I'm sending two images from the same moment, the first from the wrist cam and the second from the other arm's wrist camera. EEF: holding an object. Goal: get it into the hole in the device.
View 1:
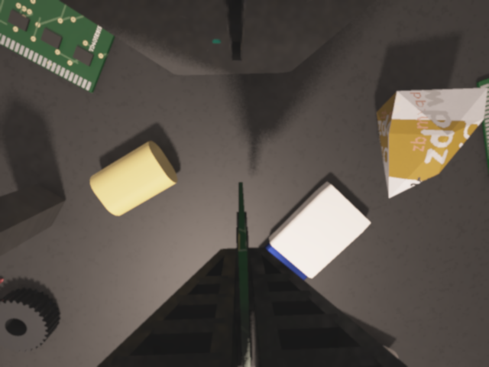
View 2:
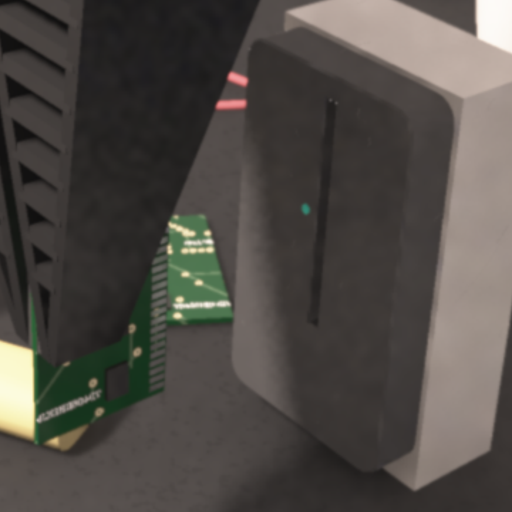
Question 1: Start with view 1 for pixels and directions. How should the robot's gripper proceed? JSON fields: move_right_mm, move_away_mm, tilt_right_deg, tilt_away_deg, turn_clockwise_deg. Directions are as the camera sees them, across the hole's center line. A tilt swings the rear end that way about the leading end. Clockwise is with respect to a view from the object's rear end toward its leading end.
{"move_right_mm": 0.0, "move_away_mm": -0.3, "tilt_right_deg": 0, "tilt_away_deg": 0, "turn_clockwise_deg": 0}
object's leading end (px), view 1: (241, 204)
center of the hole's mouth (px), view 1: (236, 39)
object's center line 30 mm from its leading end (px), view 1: (244, 298)
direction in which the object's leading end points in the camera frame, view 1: [-0.03, -0.97, -0.26]
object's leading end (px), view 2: (165, 278)
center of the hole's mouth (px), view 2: (321, 217)
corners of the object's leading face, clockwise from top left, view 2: (166, 160), (171, 163), (165, 388), (160, 384)
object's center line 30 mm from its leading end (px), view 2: (36, 328)
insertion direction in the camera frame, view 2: [0.78, -0.27, 0.56]
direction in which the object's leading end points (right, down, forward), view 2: [0.78, -0.27, 0.56]
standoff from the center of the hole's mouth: 40.8 mm
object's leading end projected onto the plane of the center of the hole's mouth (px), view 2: (320, 219)
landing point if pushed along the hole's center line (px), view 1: (236, 40)
